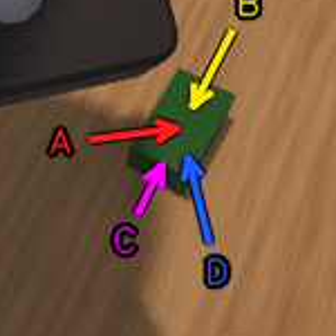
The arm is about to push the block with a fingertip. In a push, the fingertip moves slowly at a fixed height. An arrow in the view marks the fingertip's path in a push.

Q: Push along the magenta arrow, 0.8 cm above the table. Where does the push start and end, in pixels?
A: From (138, 212) to (162, 165)

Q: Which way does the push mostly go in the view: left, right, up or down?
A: up

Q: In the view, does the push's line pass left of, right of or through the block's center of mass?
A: Through it

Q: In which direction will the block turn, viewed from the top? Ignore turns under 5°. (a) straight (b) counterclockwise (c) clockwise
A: a
